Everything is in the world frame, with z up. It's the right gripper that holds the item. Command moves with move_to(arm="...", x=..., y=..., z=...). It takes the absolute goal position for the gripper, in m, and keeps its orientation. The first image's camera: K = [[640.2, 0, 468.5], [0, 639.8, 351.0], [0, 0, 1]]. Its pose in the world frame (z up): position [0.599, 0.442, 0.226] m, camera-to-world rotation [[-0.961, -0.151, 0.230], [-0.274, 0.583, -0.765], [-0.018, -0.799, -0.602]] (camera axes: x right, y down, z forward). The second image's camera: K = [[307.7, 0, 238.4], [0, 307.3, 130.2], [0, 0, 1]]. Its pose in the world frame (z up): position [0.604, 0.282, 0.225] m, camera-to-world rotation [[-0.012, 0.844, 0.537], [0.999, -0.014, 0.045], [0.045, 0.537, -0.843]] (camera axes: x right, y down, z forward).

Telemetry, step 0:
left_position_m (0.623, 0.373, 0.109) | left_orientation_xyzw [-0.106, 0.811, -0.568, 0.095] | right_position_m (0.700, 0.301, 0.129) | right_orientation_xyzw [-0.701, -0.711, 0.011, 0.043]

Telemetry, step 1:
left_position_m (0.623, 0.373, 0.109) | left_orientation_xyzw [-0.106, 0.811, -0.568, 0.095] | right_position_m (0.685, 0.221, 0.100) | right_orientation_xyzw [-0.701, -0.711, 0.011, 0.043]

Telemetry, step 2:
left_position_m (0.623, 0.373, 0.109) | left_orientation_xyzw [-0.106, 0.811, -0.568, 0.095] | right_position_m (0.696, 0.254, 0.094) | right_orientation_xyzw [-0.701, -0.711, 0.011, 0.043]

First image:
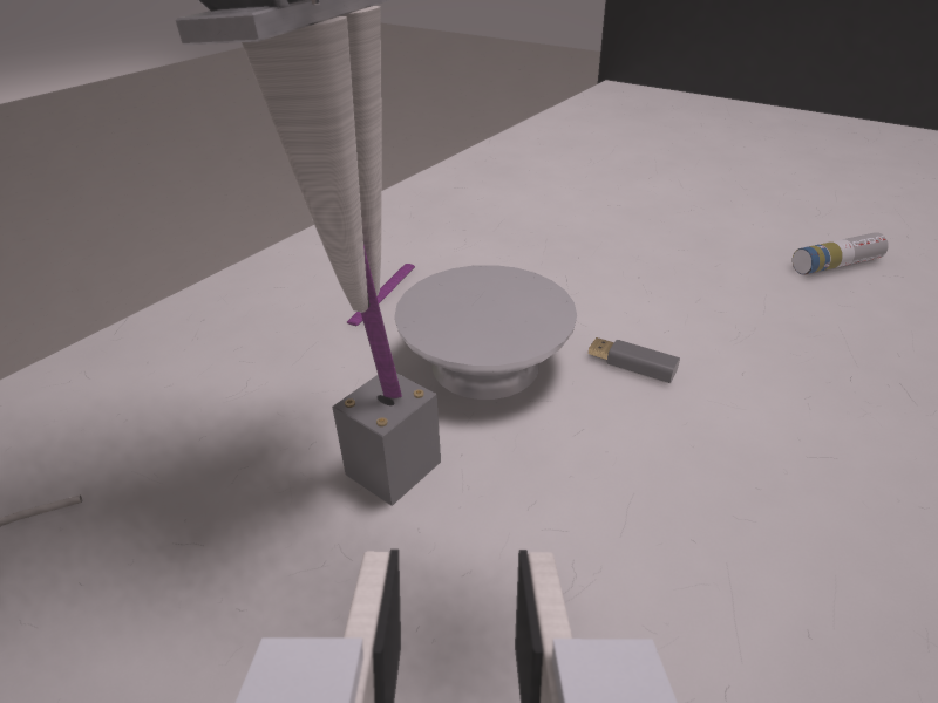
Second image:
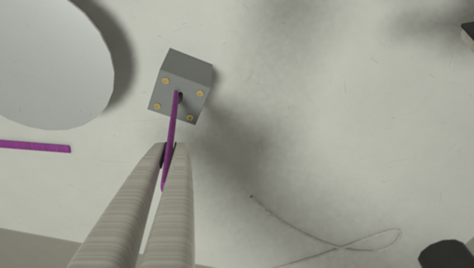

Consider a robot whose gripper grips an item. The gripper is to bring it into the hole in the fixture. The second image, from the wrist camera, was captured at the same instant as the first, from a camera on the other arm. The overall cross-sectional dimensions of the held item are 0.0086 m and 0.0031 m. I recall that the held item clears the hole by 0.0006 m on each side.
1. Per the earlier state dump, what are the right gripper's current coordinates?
(0.696, 0.254, 0.094)

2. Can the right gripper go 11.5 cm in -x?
move_to(arm="right", x=0.581, y=0.254, z=0.094)
